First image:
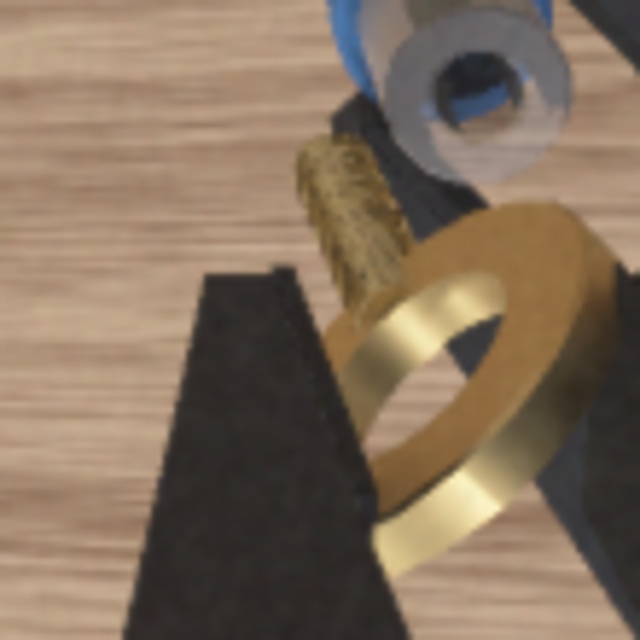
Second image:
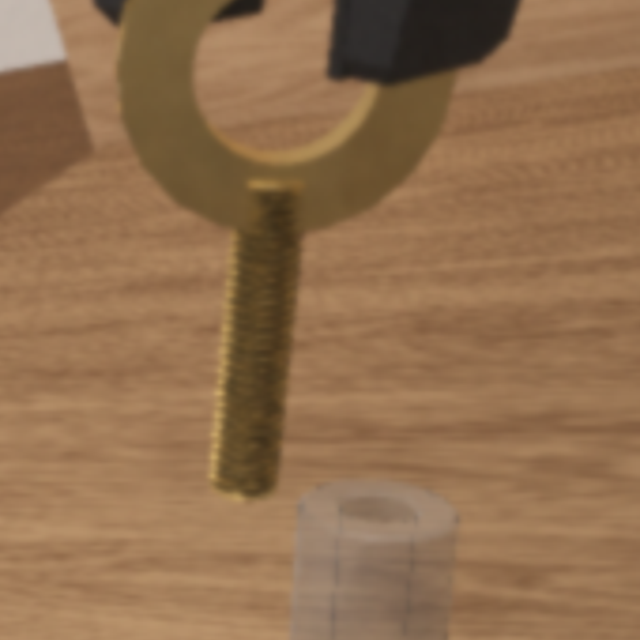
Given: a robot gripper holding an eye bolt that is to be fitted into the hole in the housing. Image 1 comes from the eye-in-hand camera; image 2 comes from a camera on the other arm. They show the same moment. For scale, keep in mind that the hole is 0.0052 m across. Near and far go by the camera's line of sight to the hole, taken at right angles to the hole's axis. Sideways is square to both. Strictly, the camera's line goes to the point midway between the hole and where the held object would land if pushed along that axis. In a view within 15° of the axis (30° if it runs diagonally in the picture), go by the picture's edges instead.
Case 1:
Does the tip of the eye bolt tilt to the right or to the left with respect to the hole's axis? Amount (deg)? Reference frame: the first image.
4° left
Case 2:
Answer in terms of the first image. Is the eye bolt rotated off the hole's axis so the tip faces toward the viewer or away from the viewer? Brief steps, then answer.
If it were straight, the eye bolt would be seen about 18° from end-on
It's seen about 22° from end-on
Its rear end leans 22 - 18 = 4° away from the viewer, so its tip points toward the viewer
Answer: Toward
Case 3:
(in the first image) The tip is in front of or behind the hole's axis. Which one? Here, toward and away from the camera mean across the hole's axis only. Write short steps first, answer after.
The first image: tip at (333, 170), hole at (478, 96)
The second image: tip at (243, 487), hole at (378, 505)
Let g be the gap along the axis, d the offset away from the first image's camera, and s the offset to the right in the first image
s ≈ -9.4 mm
In the first image it looks 0.5 mm out along the axis: 0.31 g + 0.95 d + 0.09 s = 0.5
In the second image it looks 0.5 mm out along the axis: 0.93 g - 0.36 d - 0.07 s = 0.5
Solving: g = 0.3 mm, d = 1.3 mm
Answer: Behind
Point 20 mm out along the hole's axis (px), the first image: (530, 207)
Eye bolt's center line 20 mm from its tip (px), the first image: (394, 304)
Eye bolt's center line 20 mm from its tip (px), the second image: (269, 215)
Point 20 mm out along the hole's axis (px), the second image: (400, 222)
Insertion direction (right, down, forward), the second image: [0.00, 0.94, 0.35]
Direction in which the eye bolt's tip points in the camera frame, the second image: [-0.03, 0.91, 0.42]
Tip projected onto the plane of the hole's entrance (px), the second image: (242, 491)
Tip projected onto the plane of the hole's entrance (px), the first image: (332, 168)
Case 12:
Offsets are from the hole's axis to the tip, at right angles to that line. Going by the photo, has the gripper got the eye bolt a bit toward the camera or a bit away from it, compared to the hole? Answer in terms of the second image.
A bit away from the camera, 0.9 mm.
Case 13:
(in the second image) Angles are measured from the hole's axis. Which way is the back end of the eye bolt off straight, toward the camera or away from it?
Toward the camera, by 4°.
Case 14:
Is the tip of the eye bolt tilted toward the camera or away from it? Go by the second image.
away
